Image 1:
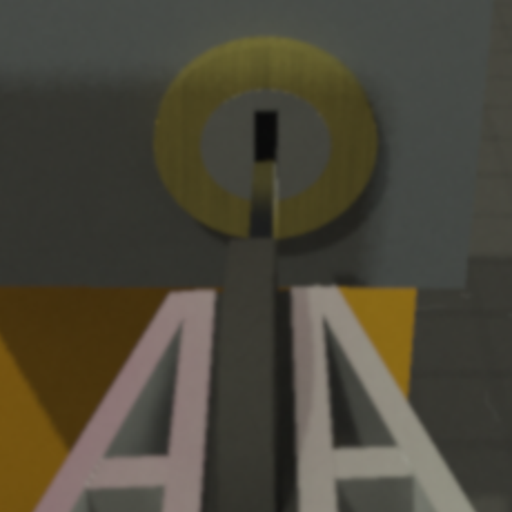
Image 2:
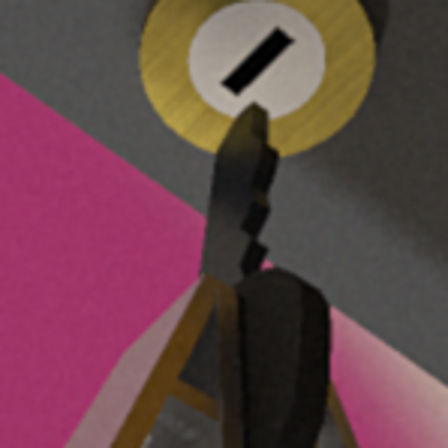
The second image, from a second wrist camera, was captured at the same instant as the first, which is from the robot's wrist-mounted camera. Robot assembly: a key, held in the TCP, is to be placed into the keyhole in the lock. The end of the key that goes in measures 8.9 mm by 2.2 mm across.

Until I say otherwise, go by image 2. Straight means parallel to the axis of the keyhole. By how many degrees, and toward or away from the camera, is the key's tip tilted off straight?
8 degrees, toward the camera.

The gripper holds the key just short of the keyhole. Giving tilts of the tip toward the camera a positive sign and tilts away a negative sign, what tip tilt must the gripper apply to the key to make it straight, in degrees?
-8°

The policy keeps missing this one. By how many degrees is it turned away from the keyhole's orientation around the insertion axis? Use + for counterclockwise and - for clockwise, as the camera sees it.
3°

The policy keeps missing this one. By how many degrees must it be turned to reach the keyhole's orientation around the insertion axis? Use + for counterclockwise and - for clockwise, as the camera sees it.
-3°

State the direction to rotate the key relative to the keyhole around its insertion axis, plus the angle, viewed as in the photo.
clockwise, 3°

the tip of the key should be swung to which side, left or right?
left
